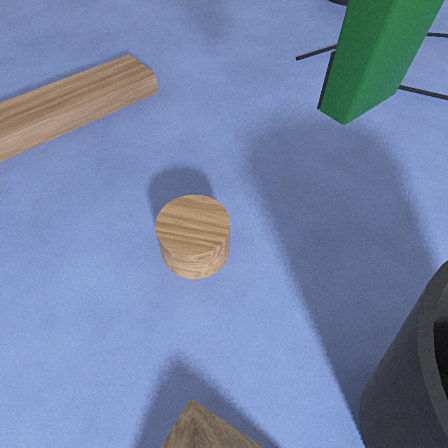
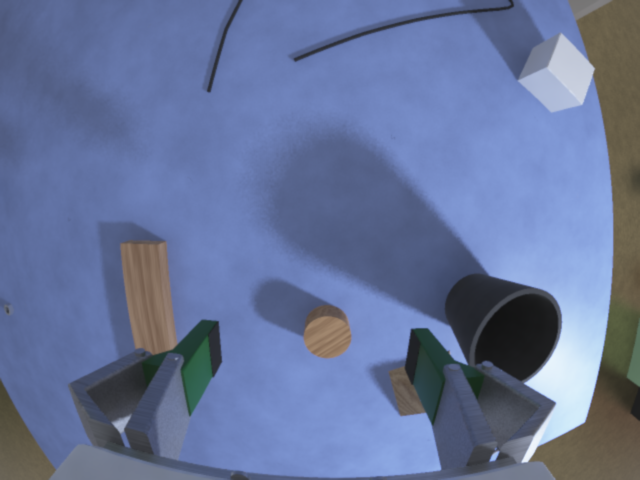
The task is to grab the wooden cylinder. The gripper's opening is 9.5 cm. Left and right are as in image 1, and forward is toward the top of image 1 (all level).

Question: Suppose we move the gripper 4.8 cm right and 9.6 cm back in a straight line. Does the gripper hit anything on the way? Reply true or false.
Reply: false
